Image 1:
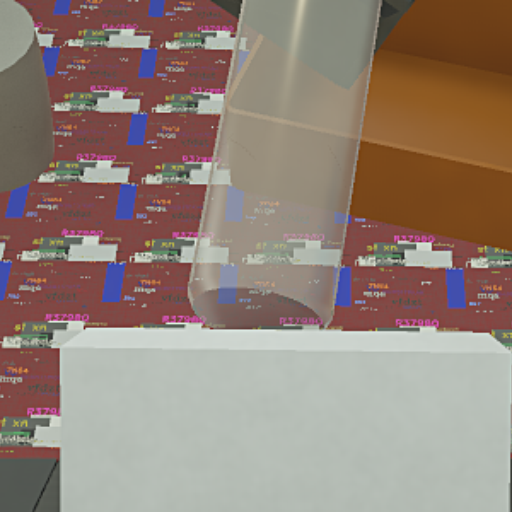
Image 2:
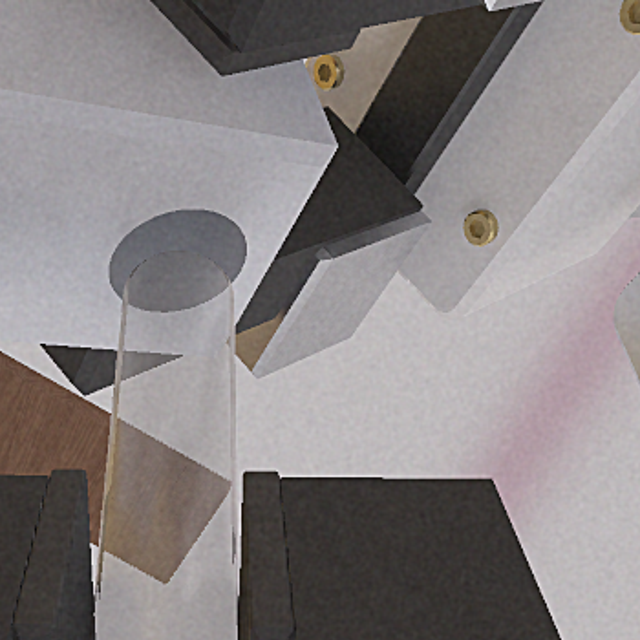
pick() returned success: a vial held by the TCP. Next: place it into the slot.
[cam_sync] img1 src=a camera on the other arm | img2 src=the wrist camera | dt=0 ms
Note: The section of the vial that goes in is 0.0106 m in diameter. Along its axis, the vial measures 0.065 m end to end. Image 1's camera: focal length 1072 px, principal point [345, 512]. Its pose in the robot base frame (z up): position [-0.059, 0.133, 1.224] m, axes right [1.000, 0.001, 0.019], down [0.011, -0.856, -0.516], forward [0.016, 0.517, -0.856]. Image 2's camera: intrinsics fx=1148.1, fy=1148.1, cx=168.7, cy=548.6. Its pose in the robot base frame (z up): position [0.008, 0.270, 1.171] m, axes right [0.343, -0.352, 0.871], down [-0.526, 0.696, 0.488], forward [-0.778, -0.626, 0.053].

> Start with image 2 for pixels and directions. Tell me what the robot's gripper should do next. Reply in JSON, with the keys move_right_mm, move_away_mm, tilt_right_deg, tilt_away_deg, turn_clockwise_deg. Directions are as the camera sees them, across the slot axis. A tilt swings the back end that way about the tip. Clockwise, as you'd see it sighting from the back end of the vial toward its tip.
{"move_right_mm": 0.7, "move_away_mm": -2.2, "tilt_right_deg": 10, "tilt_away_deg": 16, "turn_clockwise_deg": 0}
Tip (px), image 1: [258, 317]
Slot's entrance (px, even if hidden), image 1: [289, 342]
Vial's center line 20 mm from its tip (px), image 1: [299, 76]
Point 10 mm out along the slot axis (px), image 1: [290, 202]
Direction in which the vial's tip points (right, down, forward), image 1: [-0.14, 0.96, -0.24]
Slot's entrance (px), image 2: [178, 263]
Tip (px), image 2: [178, 293]
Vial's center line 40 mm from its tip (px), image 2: [165, 619]
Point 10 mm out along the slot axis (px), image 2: [201, 344]
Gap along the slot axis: 1.7 mm
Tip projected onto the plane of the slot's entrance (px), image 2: [175, 280]
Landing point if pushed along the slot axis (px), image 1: [258, 341]
